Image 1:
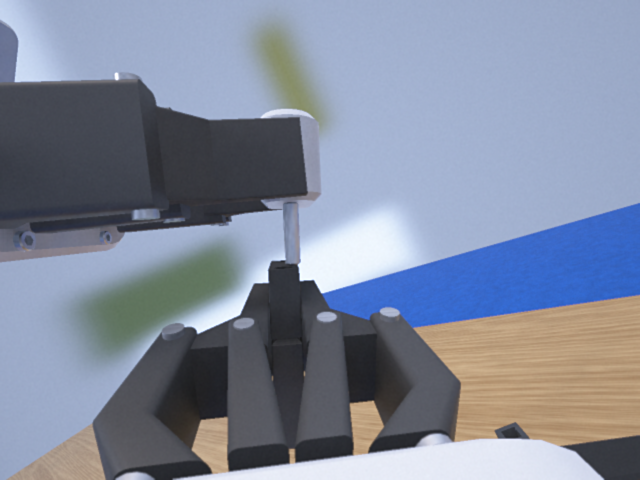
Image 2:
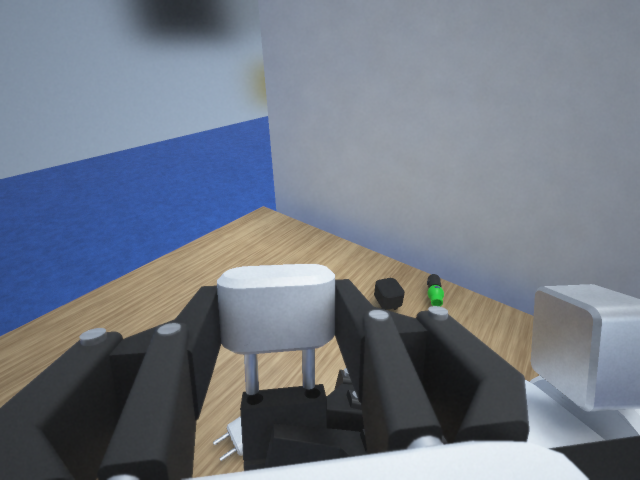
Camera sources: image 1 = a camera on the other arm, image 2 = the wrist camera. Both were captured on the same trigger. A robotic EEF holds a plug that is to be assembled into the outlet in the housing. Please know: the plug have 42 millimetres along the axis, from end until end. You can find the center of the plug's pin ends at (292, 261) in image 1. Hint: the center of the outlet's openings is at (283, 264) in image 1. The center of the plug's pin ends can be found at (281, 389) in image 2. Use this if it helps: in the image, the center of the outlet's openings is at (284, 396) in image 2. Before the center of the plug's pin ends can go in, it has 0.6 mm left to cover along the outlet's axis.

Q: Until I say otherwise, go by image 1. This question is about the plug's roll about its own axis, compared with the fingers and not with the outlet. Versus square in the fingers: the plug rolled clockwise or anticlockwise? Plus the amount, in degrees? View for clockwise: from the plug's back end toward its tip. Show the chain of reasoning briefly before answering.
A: Across its tip, its midline runs from (285, 261) to (298, 261)
Square in the fingers, that would run from (285, 261) to (298, 261)
So it's rolled about 0°
Answer: 0°

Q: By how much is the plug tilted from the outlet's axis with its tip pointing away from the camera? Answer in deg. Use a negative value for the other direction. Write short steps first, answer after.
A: If it were straight, the plug would be seen about 84° from end-on
It's seen about 84° from end-on
Its back end leans 84 - 84 = 0°
Answer: 0
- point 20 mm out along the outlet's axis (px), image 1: (280, 200)
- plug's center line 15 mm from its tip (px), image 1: (290, 214)
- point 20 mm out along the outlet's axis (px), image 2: (282, 340)
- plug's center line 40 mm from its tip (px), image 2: (277, 276)
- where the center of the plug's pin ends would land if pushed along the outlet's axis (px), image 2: (281, 390)
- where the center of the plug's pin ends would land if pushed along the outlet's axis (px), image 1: (292, 263)

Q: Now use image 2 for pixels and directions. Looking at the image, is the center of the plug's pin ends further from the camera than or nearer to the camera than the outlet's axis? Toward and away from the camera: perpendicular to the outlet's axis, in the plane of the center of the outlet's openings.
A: further

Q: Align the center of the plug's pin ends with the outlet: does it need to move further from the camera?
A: no
